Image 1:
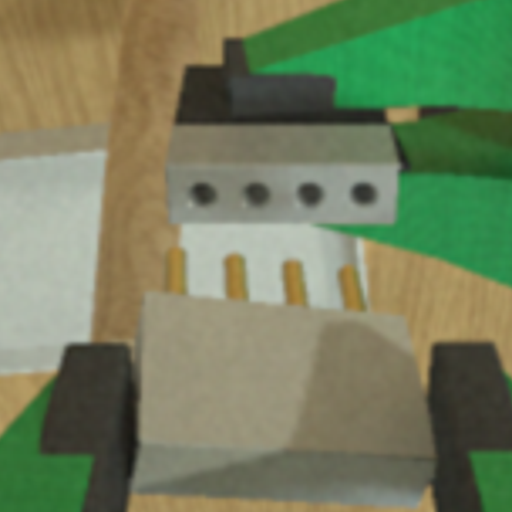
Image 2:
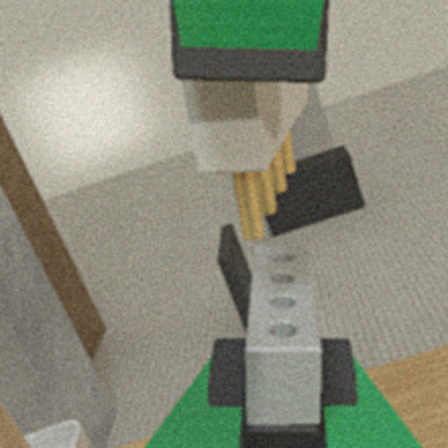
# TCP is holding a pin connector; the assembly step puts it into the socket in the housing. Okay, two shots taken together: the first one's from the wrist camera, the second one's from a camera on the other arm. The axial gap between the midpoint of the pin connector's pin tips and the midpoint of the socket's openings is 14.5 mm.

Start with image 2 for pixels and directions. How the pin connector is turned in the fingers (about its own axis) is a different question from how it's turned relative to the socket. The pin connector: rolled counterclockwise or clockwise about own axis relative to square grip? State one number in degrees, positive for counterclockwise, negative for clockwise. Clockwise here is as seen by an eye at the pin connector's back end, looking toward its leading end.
-13
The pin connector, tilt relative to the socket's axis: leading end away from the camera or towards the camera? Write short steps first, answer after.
Leading end at (272, 198)
10 mm back along its center line: (263, 140)
If it were straight, that would be at (271, 138)
The difference has a component of 1.3 px towards the camera
At about 1.54 px/mm, that's 1.3 / 1.54 = 0.8 mm
Its back end leans asin(0.8 / 10) = 5° that way, so its leading end points away from the camera
Answer: Away
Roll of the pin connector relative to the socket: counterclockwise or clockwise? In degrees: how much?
Clockwise, 12°
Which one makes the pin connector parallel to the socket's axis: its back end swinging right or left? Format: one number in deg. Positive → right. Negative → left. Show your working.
Leading end at (272, 198)
10 mm back along its center line: (263, 140)
If it were straight, that would be at (271, 138)
The difference has a component of 7.9 px left
At about 6.48 px/mm, that's 7.9 / 6.48 = 1.2 mm
Its back end leans asin(1.2 / 10) = 7° that way, so its leading end points right
Answer: 7
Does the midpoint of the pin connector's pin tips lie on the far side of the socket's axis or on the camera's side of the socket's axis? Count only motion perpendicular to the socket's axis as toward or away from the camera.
Far side
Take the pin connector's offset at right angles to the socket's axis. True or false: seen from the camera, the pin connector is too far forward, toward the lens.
False
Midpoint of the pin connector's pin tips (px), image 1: (263, 264)
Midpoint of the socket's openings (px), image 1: (281, 196)
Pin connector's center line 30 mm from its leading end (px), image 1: (283, 453)
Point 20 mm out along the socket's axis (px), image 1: (282, 279)
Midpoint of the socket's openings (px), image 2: (282, 287)
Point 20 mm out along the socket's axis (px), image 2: (282, 170)
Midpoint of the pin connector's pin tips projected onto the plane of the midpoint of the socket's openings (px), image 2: (272, 280)
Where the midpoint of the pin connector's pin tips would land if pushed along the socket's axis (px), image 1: (264, 205)
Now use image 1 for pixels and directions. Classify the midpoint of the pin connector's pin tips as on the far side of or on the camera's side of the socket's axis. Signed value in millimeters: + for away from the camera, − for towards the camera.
1.7
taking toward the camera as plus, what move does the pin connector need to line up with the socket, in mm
+1.7 mm
